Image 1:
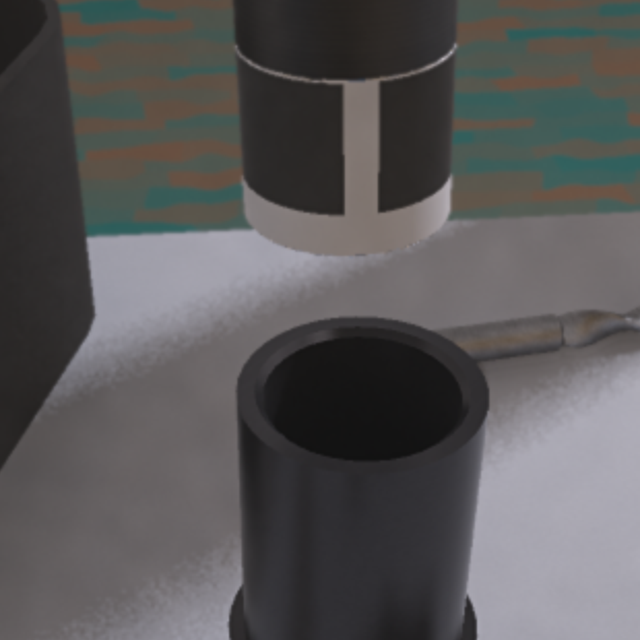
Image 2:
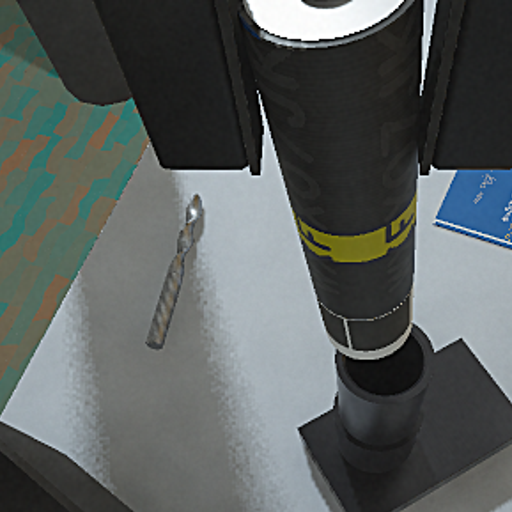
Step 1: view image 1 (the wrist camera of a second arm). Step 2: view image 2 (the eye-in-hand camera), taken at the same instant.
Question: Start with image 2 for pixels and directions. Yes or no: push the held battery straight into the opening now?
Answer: No. Tilt the held battery's tail end 5° to the right, pivoting on its bottom. Shift the held battery 5 mm to the right and 1 mm further from the camera. Then guide it straight in.
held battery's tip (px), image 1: (347,209)
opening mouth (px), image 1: (362,390)
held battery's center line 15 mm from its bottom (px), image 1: (345,66)
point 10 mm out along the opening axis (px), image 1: (366,315)
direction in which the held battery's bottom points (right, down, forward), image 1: [0.01, 0.77, 0.63]
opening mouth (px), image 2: (384,358)
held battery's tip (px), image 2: (368,321)
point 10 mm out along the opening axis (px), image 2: (387,340)
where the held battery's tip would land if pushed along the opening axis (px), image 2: (366,359)
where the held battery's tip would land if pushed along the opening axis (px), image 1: (342,364)
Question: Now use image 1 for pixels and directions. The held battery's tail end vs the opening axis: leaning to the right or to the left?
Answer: left
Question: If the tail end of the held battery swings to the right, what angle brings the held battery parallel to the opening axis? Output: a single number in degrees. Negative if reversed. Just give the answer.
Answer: +2
